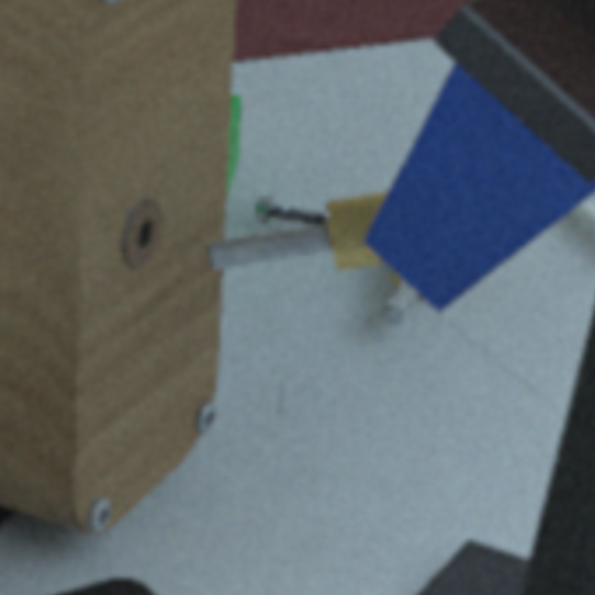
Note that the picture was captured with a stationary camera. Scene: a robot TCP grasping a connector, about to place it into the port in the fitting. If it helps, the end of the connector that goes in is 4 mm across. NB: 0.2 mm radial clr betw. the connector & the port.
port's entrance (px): (144, 234)
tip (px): (209, 256)
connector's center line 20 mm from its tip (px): (346, 233)
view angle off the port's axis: 64.2°
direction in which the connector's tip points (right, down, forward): [-0.98, 0.17, 0.10]
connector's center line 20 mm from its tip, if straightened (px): (335, 290)
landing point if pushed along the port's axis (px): (145, 239)

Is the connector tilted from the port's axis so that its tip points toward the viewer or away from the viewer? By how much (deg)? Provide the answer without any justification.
toward, 15.2°

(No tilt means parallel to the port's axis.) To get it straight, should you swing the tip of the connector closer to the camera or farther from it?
farther

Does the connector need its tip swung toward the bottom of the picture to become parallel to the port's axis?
no

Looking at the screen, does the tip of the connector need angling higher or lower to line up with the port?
Higher
